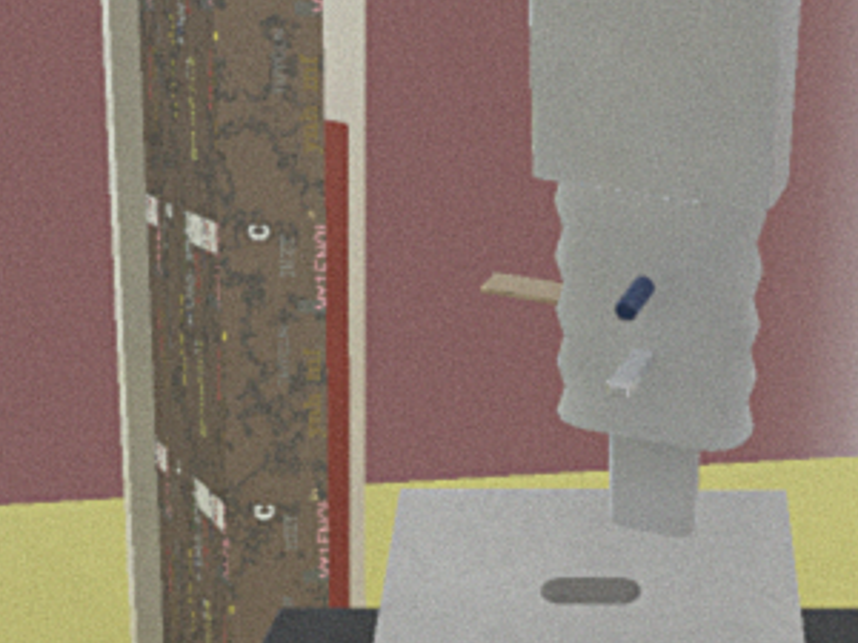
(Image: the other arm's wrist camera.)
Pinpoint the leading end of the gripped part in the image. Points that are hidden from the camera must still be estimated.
(652, 524)
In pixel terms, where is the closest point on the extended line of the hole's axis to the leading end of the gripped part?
(590, 533)
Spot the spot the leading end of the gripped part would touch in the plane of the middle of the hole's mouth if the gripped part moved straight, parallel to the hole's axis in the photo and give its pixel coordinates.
(652, 580)
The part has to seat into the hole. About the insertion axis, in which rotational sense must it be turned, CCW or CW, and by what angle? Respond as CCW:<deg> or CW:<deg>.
CCW:19
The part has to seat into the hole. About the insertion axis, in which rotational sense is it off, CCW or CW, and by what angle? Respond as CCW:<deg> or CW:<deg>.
CW:19
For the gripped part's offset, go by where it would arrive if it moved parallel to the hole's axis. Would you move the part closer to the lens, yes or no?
Yes
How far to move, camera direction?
0.7 mm toward the camera.
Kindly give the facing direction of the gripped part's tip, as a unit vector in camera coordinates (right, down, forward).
[-0.02, 0.80, 0.60]
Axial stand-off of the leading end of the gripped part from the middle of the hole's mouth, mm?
3.0 mm
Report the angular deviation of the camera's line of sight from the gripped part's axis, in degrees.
57
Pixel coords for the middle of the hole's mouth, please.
(591, 590)
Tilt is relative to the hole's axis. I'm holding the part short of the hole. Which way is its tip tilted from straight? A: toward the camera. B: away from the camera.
A
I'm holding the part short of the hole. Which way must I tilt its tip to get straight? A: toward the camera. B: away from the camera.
B
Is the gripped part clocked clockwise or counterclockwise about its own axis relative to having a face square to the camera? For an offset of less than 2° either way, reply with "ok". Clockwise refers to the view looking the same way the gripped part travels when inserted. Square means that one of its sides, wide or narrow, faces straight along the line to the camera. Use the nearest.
Clockwise
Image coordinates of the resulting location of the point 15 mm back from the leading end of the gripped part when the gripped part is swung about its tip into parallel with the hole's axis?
(657, 196)
